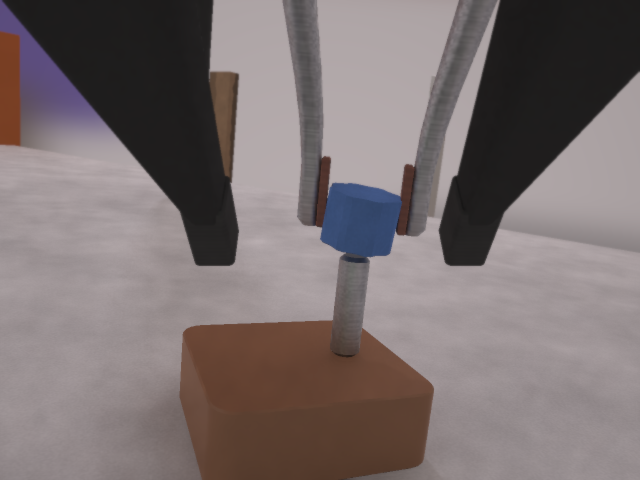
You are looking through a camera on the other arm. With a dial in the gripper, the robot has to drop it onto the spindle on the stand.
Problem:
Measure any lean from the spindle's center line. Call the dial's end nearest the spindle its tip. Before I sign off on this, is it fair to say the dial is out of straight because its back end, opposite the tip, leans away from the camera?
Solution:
No

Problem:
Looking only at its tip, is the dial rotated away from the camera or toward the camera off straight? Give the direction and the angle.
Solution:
Away from the camera, 7°

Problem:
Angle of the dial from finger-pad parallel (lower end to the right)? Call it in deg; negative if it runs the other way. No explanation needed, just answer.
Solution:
-5

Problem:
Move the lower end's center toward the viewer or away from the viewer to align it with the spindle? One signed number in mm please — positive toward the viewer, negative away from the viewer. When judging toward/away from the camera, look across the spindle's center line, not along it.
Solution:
+3.8

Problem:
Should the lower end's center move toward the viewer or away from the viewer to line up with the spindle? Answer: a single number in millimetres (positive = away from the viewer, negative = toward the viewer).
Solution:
-3.8

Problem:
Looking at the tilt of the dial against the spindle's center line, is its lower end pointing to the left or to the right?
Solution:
Left

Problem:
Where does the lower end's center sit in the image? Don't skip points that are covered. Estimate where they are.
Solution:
(355, 244)

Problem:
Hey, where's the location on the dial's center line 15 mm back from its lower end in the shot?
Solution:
(365, 194)

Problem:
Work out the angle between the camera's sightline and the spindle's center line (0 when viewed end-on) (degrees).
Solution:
78°

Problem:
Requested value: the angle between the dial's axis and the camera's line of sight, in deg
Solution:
73°

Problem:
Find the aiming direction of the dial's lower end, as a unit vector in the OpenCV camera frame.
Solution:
[-0.18, 0.94, 0.30]

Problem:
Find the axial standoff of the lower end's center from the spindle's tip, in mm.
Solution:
2.5 mm

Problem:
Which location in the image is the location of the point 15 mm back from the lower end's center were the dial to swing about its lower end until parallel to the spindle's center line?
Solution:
(361, 192)

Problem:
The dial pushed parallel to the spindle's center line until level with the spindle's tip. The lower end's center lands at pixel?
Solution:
(354, 252)
